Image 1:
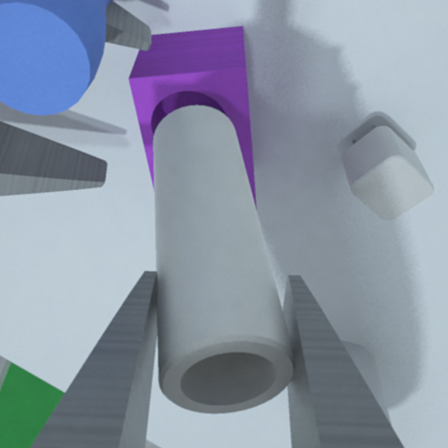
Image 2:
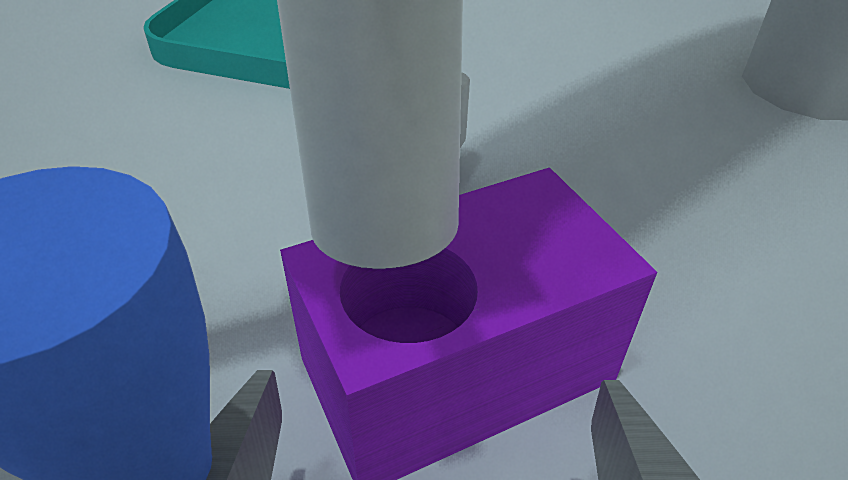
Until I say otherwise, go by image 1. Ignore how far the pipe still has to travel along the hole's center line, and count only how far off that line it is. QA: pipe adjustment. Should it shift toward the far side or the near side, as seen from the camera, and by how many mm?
Far side, 4.7 mm
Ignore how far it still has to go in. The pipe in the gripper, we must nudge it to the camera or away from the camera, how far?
Away from the camera, 4.7 mm.
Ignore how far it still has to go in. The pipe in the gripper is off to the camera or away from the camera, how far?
To the camera, 4.7 mm.
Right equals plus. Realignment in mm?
-3.1 mm
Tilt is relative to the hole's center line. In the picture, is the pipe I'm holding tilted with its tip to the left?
Yes
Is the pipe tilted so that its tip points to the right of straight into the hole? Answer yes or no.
no
